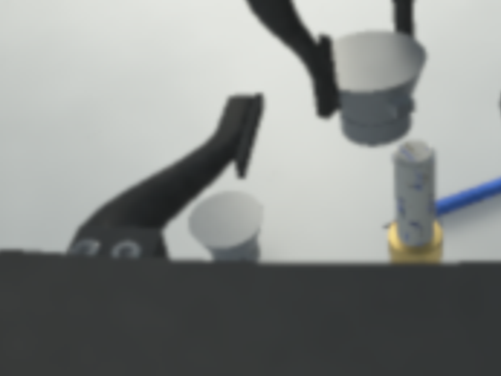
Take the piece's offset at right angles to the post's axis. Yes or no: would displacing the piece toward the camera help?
Yes
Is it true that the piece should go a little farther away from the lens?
No
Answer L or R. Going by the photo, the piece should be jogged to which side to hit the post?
R
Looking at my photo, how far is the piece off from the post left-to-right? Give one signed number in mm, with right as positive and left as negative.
-15.3 mm
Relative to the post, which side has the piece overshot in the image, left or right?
Left
